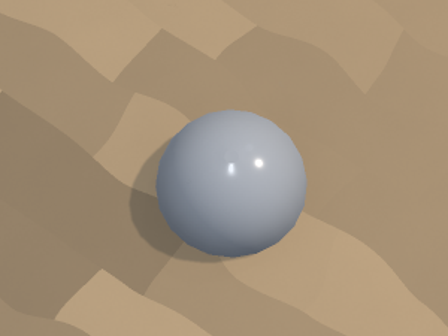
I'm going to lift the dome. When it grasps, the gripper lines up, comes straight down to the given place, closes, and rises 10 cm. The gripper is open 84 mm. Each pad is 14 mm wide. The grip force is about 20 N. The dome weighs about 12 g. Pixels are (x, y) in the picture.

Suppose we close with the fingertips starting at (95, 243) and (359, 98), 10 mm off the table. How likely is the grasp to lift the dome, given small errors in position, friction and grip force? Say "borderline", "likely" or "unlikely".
borderline
